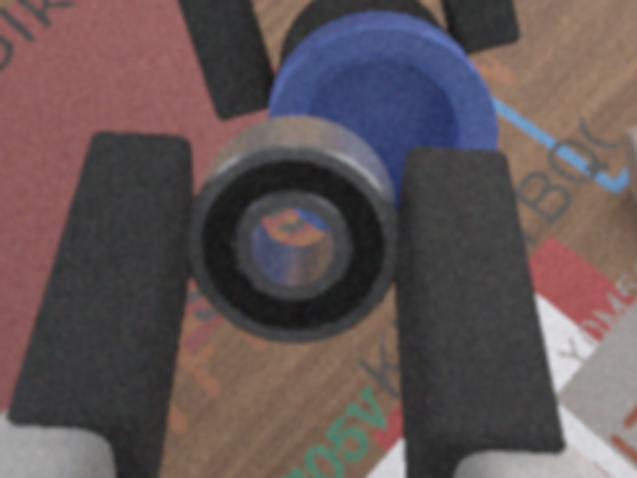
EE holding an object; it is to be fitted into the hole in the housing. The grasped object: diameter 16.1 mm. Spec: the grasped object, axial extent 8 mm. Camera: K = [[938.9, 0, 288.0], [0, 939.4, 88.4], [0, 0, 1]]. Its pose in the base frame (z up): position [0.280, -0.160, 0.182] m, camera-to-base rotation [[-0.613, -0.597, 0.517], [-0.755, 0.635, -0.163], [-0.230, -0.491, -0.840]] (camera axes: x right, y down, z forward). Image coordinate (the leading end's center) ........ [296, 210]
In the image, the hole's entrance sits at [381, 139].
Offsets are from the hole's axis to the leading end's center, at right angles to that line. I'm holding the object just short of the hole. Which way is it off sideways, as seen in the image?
Left.
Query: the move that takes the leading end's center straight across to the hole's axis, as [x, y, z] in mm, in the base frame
[-5.3, -6.2, -1.8]
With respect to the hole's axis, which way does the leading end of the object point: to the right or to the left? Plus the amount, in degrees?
1° right
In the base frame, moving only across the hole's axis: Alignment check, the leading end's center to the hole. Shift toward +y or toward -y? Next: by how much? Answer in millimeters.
6.2 mm -y
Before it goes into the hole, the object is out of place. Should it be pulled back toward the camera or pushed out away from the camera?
Pushed out
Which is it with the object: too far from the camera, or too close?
Too close to the camera, 0.9 mm.
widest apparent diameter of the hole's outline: 158 px
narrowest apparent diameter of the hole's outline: 150 px
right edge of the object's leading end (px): [394, 203]
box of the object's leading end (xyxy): [199, 116, 394, 300]
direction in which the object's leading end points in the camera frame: [0.05, -0.23, 0.97]
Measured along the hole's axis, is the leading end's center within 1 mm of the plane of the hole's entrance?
no
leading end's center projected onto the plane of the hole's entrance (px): [301, 138]
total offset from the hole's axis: 8.3 mm
